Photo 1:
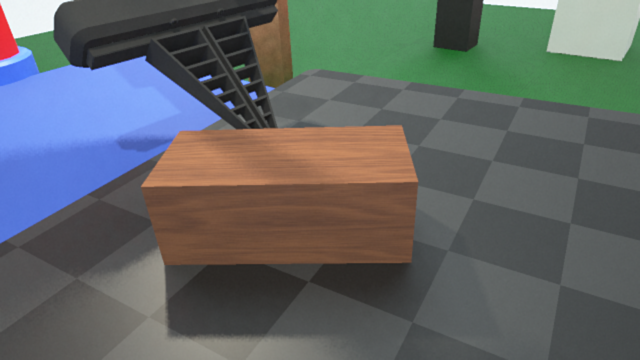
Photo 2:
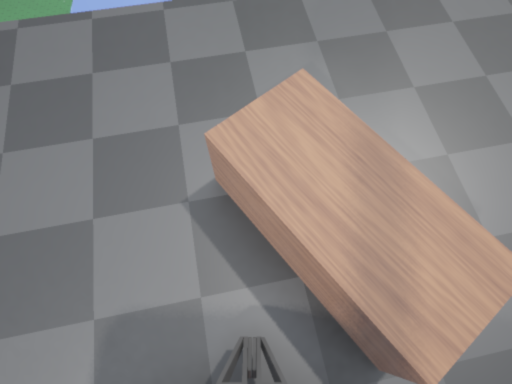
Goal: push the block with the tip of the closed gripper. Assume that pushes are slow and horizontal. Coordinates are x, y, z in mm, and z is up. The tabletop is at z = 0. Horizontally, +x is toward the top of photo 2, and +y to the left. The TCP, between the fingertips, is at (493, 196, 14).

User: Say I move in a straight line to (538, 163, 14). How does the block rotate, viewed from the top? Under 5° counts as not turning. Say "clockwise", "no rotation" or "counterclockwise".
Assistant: no rotation

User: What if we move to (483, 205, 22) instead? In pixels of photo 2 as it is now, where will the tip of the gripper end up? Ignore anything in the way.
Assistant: (229, 370)

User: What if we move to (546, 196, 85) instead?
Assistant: (253, 123)

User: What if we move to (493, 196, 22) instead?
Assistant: (252, 341)
